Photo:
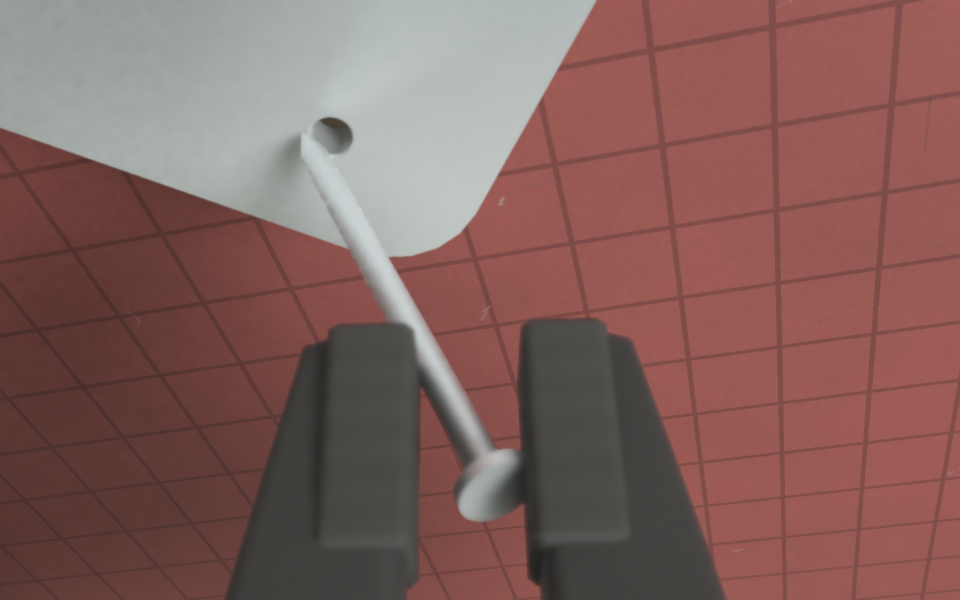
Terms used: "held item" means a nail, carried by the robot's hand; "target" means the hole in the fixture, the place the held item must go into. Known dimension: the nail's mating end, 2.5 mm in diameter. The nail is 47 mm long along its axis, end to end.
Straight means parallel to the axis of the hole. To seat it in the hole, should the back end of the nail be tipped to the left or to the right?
left
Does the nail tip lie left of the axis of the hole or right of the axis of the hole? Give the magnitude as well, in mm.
2.7 mm left
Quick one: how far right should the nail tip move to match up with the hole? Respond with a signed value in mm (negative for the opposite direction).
+2.7
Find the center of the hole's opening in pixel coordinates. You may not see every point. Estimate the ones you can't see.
[331, 137]
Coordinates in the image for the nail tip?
[303, 135]
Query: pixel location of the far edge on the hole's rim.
[327, 155]
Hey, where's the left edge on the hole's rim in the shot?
[309, 132]
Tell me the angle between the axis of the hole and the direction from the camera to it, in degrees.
31
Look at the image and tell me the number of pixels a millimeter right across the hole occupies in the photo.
10.4
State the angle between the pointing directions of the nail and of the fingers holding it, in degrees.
26
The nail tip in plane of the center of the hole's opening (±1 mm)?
Yes
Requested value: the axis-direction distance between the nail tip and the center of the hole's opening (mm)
0.2
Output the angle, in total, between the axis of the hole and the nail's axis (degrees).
22
